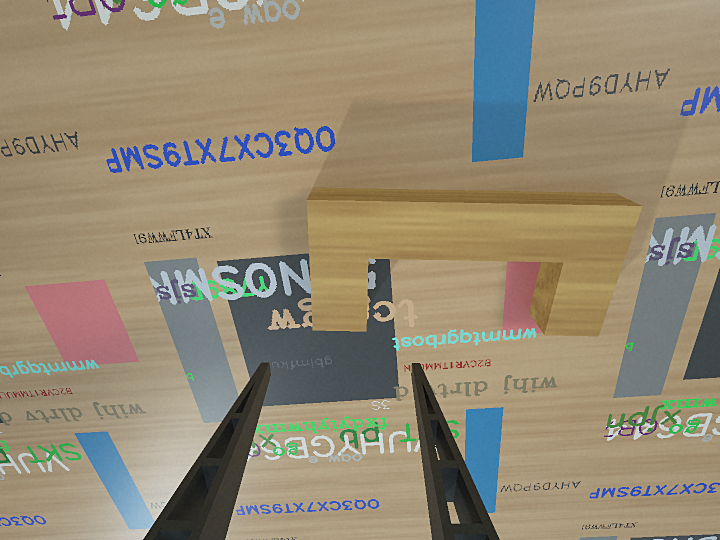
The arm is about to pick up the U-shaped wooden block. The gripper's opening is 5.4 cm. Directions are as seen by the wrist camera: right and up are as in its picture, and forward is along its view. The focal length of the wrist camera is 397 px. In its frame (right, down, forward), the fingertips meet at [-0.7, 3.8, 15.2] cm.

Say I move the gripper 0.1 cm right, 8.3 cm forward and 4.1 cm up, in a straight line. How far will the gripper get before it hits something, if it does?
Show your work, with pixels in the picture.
Path of the gripper's tip: [340, 369] to [349, 264]
Height above the table: 7.9 cm to -1.4 cm
After 7.9 cm, a finger hits the table at [403, 270].
Answer: About 7.9 cm

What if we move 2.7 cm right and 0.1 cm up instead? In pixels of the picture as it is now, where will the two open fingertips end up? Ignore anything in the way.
[341, 366] and [483, 366]

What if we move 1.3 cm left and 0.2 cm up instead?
[235, 362] and [376, 363]

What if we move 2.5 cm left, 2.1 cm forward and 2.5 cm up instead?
[224, 298] and [348, 298]

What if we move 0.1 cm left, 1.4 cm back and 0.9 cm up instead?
[259, 354] and [414, 354]

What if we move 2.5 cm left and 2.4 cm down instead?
[204, 430] and [345, 431]

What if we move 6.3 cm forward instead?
[296, 339] and [396, 340]

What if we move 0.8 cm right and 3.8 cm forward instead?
[305, 349] and [419, 349]
